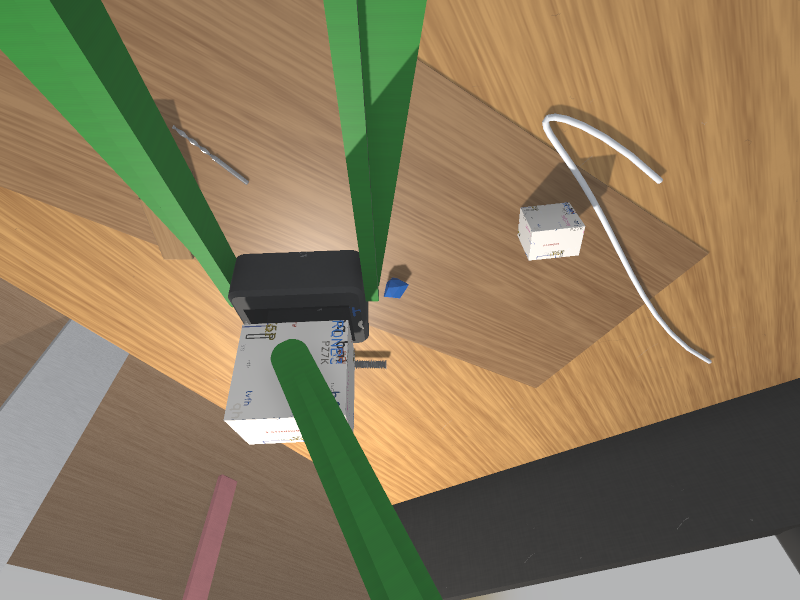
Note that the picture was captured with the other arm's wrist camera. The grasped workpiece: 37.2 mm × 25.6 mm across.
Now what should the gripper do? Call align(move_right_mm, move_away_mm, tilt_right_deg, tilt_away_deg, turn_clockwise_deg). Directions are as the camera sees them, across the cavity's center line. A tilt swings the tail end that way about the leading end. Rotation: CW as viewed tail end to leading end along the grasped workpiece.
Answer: align(-0.3, 0.1, 0, 0, 0)
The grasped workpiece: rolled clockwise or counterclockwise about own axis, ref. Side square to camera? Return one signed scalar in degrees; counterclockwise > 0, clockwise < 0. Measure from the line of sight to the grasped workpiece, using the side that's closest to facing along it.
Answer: 14
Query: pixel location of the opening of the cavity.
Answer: (303,326)
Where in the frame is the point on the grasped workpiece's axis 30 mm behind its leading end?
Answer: (294,417)
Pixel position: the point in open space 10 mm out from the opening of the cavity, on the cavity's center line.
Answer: (300,349)
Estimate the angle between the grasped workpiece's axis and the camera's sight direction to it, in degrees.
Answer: 61 deg
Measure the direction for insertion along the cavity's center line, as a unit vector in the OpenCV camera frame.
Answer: [-0.05, -0.82, 0.57]
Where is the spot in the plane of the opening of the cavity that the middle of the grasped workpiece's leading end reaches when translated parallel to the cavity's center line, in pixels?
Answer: (303,326)
